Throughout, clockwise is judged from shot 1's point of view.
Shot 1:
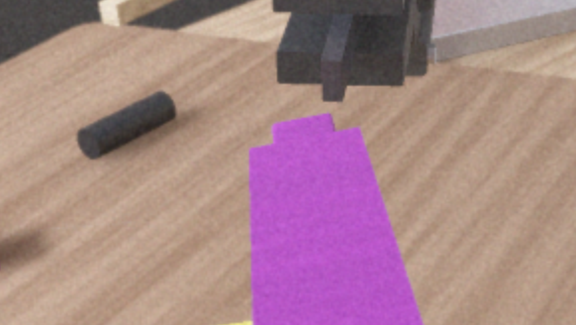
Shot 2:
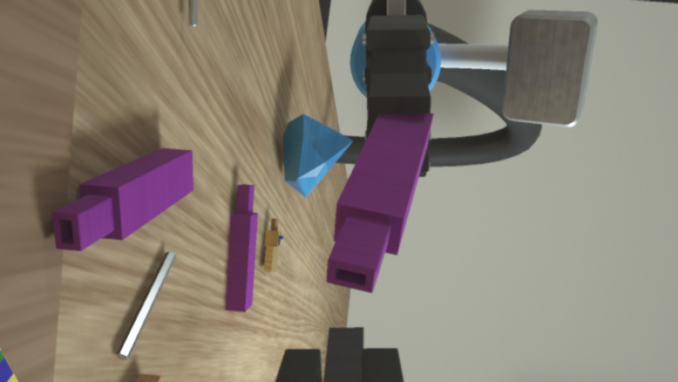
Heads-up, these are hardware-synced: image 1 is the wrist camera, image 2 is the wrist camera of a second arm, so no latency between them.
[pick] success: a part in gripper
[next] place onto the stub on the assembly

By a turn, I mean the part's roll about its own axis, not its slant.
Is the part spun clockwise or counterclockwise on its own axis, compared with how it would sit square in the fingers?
counterclockwise
